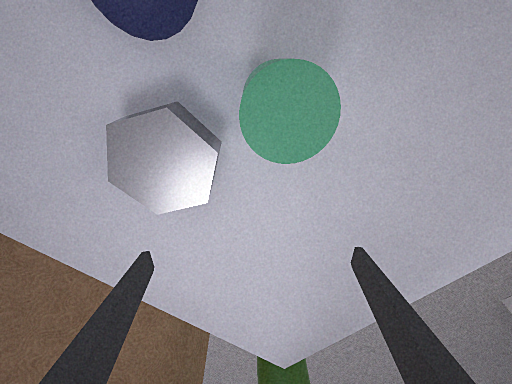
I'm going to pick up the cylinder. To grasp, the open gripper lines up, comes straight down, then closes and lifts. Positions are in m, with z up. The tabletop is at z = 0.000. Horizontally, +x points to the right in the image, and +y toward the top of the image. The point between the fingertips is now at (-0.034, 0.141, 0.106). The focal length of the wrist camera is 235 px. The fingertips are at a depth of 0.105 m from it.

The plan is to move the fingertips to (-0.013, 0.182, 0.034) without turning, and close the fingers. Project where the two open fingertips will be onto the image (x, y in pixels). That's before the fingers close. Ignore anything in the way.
(212, 126) and (355, 124)

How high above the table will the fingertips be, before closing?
0.034 m

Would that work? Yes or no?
Yes

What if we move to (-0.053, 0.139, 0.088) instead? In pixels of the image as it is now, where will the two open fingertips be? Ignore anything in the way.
(129, 236) and (303, 233)

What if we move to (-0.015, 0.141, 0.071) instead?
(206, 214) and (362, 211)

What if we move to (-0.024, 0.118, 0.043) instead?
(204, 217) and (328, 215)

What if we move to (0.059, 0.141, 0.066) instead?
(331, 206) and (478, 204)
